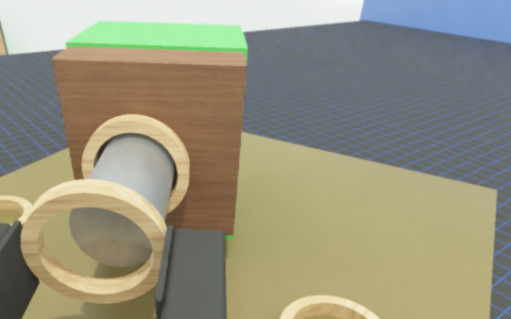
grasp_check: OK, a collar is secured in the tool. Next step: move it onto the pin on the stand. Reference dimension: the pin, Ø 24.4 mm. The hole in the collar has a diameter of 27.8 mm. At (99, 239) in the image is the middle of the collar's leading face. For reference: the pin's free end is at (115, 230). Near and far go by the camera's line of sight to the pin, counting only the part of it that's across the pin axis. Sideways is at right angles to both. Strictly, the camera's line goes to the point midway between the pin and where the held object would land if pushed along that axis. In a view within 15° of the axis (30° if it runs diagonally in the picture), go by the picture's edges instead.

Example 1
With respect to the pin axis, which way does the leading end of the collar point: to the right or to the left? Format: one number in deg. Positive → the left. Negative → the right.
5.9
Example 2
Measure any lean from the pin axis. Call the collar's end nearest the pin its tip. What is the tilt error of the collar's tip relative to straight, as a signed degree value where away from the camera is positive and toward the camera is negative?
-2.1°
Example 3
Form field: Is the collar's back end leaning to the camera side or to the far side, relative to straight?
The back end leans 2.1° to the far side.
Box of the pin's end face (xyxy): [69, 189, 161, 266]
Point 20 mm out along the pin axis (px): (98, 278)
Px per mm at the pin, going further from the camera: 3.1
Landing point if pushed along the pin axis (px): (103, 229)
